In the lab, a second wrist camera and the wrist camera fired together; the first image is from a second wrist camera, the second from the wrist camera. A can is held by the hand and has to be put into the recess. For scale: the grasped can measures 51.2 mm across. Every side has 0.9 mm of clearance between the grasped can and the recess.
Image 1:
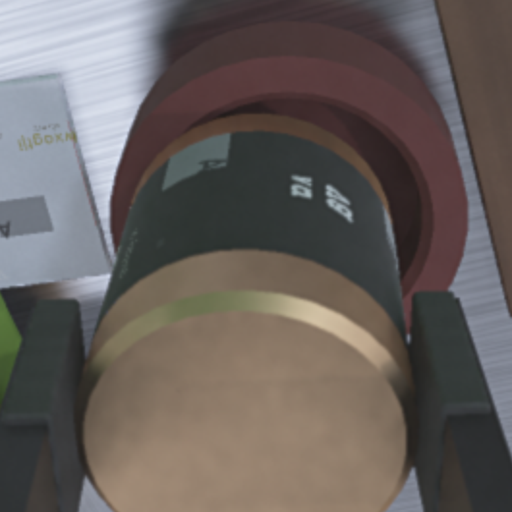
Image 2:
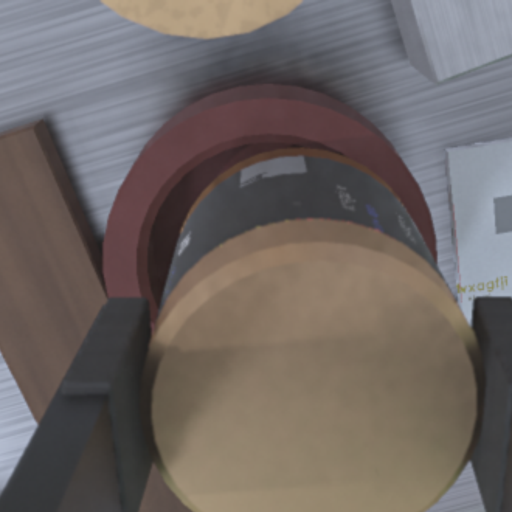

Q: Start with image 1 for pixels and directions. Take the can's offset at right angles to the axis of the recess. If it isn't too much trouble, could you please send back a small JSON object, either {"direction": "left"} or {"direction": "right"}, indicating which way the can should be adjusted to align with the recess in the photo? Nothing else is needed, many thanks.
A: {"direction": "right"}
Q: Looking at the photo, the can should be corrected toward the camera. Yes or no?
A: Yes
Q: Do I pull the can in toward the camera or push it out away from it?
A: Pull it in toward the camera, 1 mm.
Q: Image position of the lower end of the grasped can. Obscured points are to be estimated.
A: (260, 231)
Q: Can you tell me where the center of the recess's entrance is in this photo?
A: (288, 228)
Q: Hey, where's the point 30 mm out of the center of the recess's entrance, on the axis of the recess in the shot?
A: (286, 310)
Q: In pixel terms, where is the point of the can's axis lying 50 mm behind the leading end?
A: (249, 381)
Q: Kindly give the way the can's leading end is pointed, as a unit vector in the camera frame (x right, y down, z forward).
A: [0.01, -0.52, 0.85]
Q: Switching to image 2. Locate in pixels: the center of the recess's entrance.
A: (272, 270)
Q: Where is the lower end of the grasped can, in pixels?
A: (298, 267)
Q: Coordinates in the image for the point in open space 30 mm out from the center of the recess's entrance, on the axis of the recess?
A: (274, 324)
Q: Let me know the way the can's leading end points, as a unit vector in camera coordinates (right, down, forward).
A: [-0.07, -0.43, 0.90]
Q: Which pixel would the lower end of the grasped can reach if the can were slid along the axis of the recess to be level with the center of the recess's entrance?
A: (298, 267)
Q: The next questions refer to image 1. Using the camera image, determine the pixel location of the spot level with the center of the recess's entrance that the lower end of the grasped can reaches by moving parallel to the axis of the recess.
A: (260, 230)
